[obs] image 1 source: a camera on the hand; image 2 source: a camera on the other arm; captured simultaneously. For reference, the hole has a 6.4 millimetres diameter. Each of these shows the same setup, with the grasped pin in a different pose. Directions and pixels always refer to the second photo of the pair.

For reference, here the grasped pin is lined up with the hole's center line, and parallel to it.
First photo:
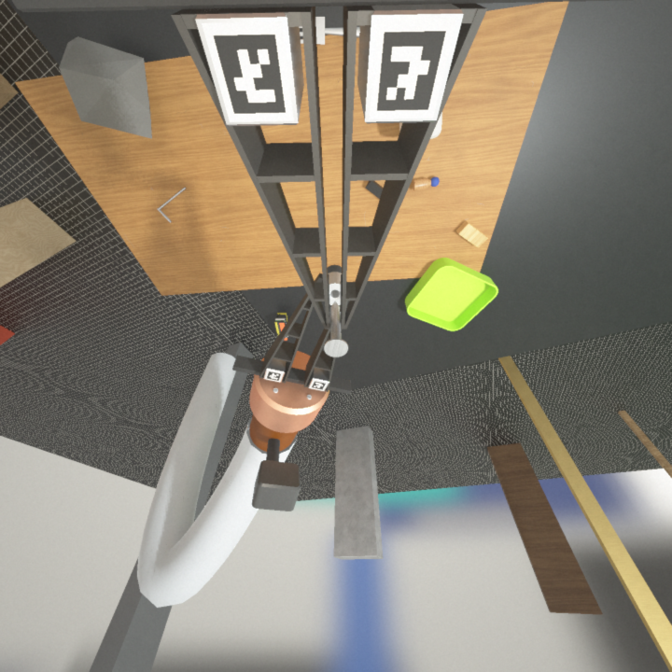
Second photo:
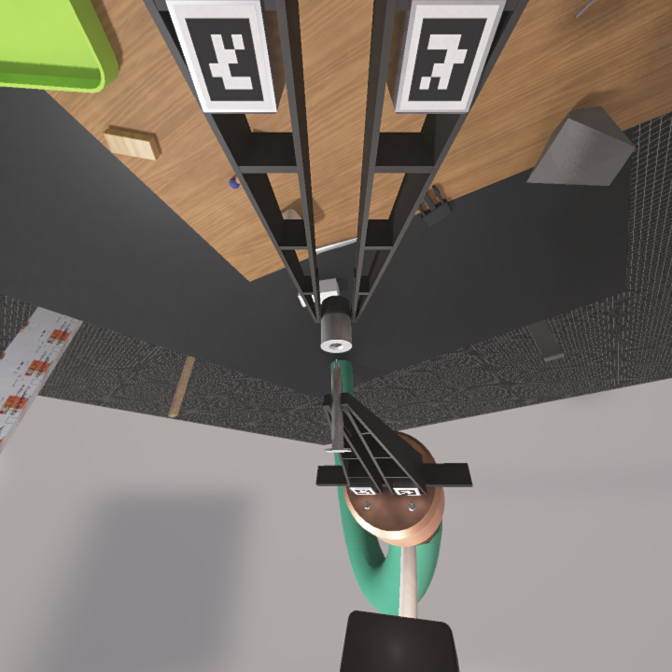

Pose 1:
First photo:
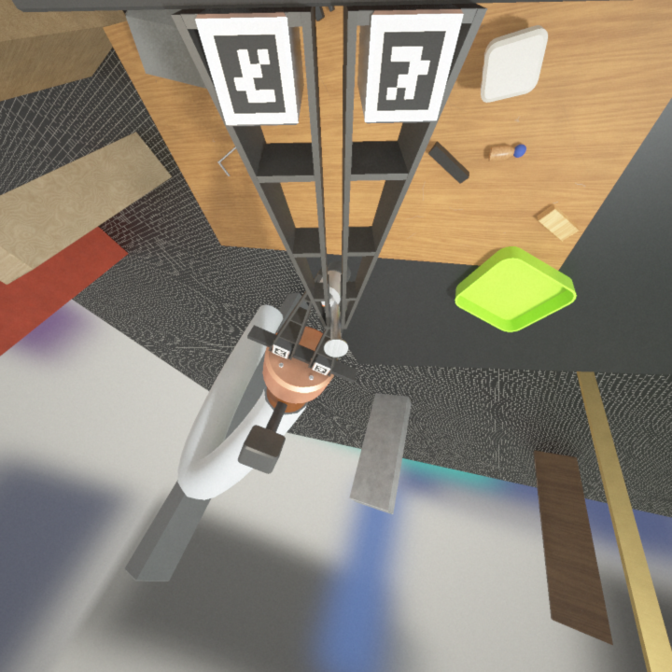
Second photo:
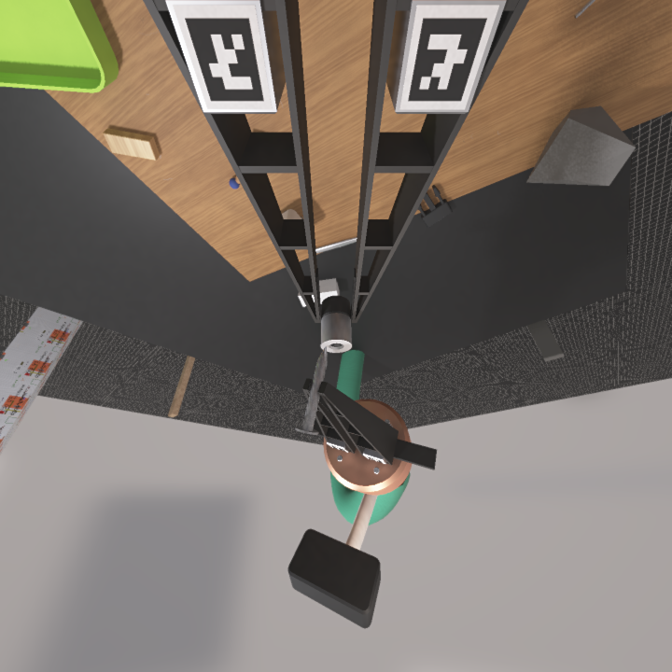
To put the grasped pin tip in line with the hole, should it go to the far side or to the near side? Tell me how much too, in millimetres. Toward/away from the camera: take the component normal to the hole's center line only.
Far side, 0.4 mm
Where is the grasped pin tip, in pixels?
x=325, y=346
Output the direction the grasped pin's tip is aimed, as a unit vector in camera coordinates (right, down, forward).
[0.21, -0.95, 0.21]

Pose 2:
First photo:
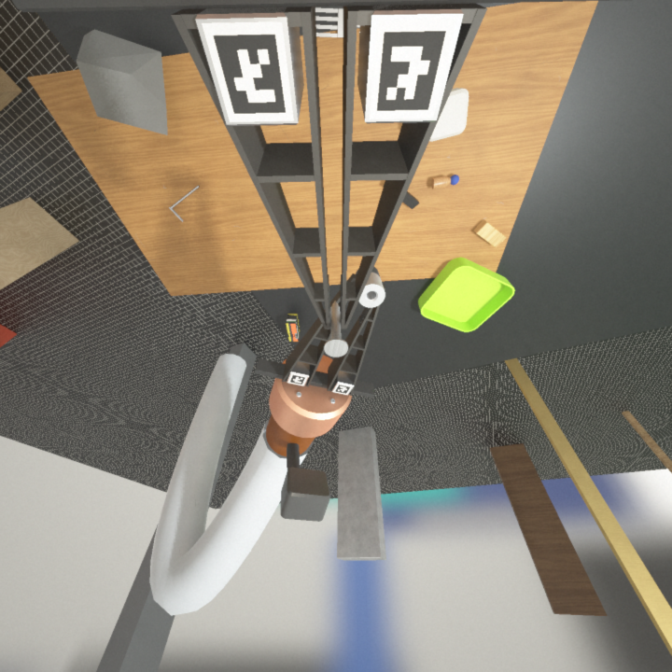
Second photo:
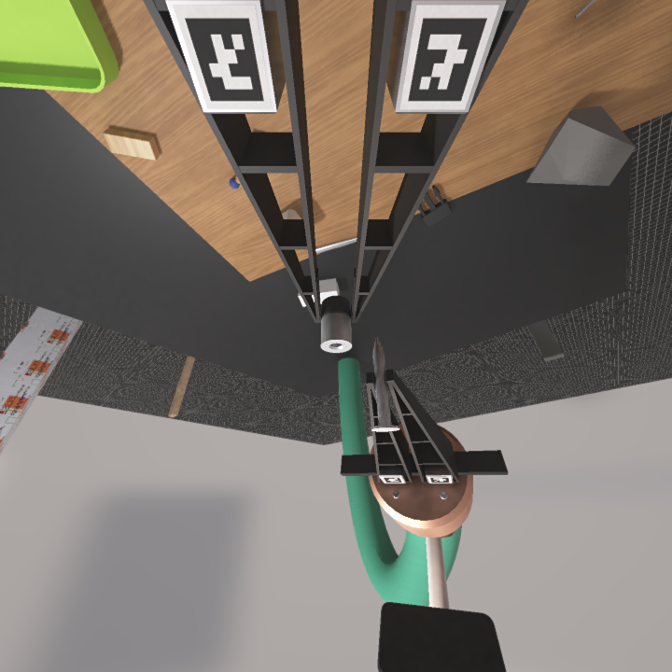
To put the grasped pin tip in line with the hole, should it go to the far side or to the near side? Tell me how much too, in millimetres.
Far side, 9.4 mm
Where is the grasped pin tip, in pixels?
x=376, y=337
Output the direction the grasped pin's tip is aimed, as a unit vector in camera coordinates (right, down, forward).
[-0.01, -0.89, 0.46]

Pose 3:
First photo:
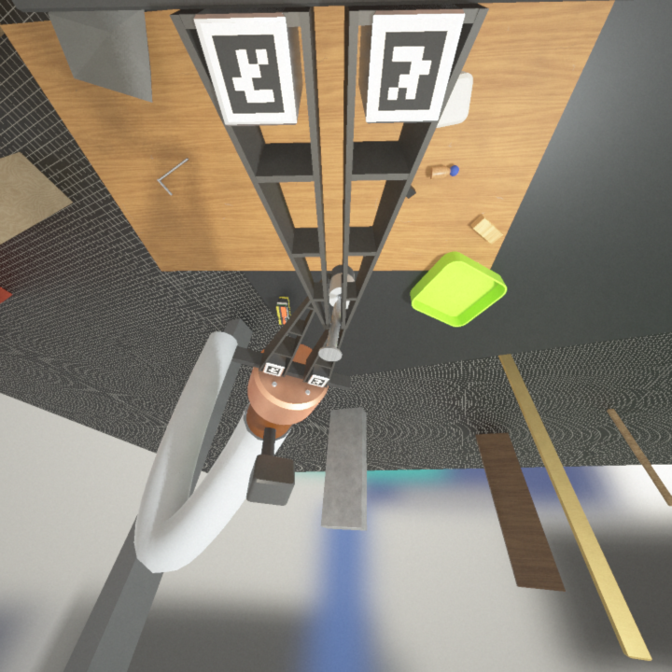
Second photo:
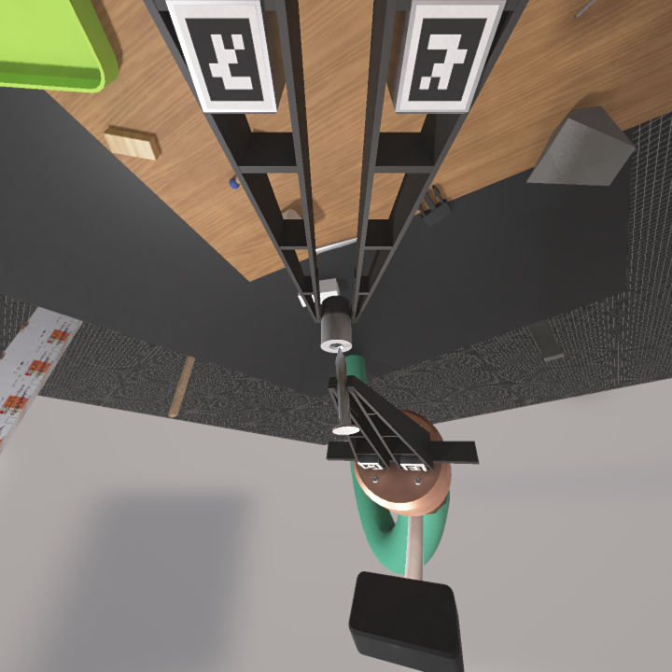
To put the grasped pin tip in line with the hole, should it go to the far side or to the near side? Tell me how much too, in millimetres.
Near side, 1.2 mm
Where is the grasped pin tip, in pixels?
x=339, y=347
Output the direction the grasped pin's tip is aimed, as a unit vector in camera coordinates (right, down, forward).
[-0.05, -0.81, 0.58]

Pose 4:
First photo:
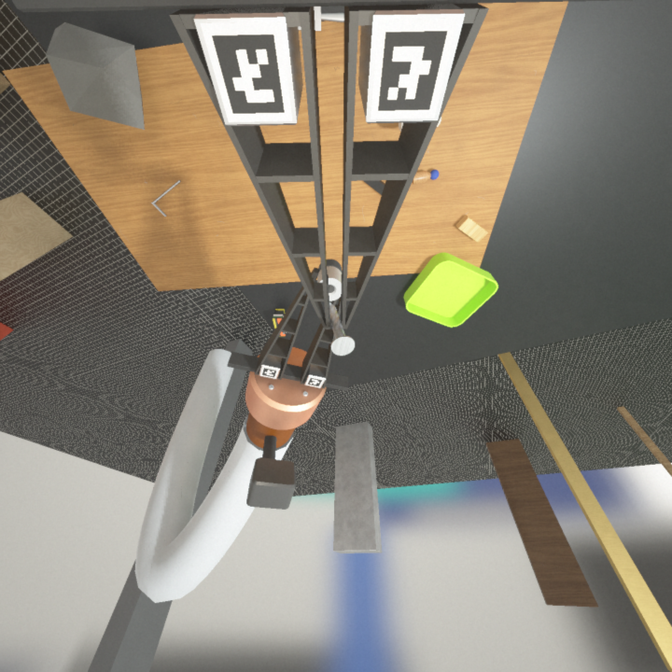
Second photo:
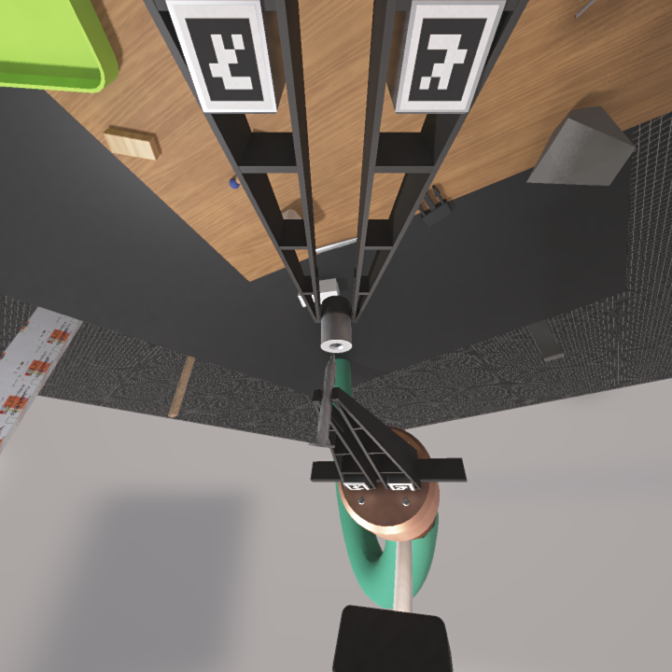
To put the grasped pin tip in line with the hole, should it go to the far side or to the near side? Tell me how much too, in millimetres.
Far side, 5.7 mm
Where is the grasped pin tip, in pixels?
x=333, y=353
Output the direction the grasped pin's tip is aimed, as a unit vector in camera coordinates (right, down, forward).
[0.12, -0.93, 0.35]
